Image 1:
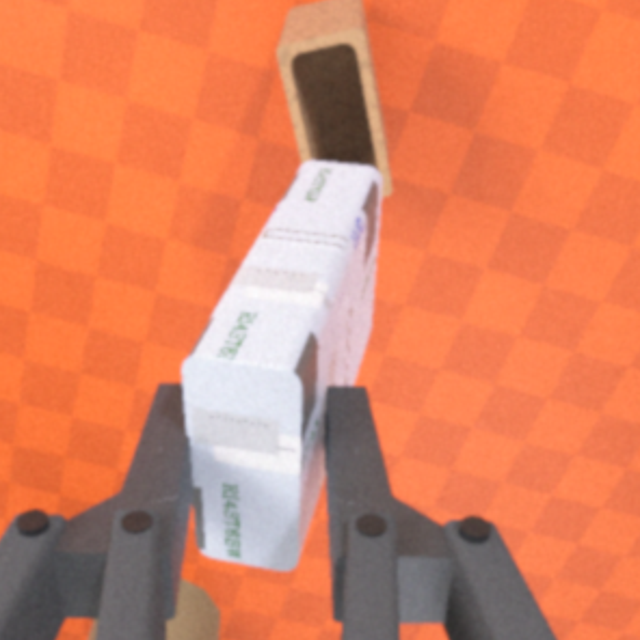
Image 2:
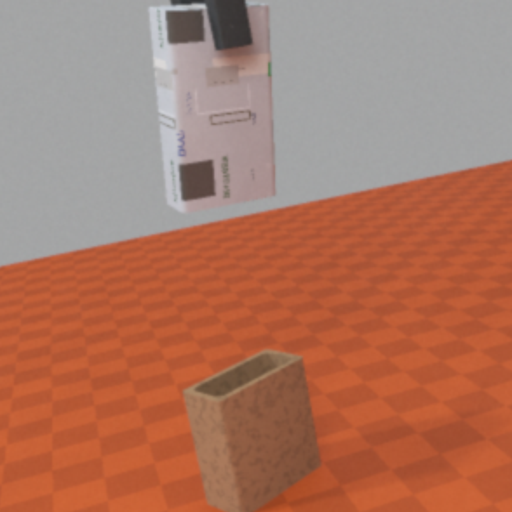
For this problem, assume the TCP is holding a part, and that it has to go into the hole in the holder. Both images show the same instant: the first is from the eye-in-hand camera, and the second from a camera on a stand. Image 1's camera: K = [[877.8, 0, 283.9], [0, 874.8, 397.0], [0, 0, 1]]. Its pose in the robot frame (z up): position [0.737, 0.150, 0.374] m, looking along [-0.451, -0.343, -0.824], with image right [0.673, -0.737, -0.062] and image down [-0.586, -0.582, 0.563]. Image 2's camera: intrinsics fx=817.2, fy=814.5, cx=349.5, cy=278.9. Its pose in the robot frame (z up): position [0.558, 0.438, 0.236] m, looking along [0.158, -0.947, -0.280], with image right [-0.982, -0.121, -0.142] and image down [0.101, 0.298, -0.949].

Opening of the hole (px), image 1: (336, 124)
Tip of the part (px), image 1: (336, 254)
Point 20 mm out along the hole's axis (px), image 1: (335, 144)
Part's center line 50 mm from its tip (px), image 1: (288, 367)
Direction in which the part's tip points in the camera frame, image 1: [0.24, -0.58, 0.78]
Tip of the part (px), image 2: (222, 198)
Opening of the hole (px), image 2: (244, 373)
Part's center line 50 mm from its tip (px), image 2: (215, 86)
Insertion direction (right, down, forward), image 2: [0.14, 0.95, 0.28]
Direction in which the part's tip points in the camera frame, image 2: [0.00, 0.92, 0.40]
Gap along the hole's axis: 83.3 mm
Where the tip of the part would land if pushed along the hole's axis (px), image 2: (254, 368)
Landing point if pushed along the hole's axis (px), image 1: (339, 144)
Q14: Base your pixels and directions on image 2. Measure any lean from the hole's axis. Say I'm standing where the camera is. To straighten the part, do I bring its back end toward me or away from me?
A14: Away
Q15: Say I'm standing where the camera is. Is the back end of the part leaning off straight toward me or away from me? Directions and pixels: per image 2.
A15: Toward
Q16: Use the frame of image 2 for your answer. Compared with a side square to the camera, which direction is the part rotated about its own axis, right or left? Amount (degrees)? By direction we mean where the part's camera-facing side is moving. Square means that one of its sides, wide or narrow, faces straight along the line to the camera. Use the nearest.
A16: Right, 26°
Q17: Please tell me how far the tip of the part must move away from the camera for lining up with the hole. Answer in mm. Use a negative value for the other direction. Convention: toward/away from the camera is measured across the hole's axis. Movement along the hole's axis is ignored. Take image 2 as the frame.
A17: -3.9
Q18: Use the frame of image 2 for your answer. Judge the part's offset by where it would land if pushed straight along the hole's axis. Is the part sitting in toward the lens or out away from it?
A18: out
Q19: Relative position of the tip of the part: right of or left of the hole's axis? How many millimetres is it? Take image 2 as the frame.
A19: Right, 5.4 mm
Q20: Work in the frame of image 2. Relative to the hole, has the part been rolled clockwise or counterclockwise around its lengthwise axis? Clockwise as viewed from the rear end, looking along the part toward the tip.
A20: Clockwise
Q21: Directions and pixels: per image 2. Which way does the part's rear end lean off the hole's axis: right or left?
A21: Right
